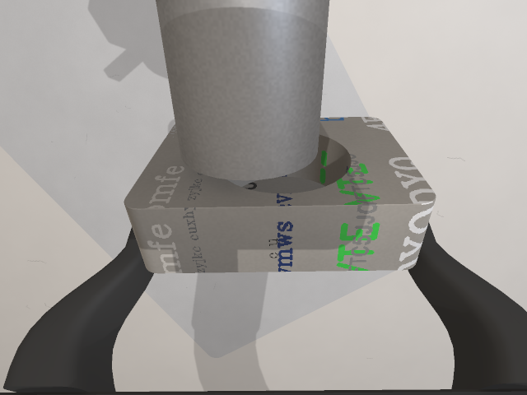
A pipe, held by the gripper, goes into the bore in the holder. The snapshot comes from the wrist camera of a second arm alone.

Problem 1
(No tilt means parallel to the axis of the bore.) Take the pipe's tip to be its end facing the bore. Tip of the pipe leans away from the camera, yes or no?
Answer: No
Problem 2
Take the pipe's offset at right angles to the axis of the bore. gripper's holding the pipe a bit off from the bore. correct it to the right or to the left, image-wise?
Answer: to the right
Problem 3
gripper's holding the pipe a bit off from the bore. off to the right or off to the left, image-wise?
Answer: to the left
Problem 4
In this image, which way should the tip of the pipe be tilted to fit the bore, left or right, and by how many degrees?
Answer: Right, 2 degrees
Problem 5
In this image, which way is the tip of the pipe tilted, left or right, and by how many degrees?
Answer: Left, 2 degrees
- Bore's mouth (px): (283, 156)
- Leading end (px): (249, 147)
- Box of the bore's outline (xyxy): [216, 130, 351, 193]
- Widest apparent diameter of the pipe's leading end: 136 px
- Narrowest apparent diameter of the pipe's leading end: 56 px
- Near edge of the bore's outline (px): (288, 193)
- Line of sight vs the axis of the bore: 63 degrees
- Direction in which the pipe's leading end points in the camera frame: [0.00, 0.85, 0.52]
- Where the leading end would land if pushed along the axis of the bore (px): (250, 157)
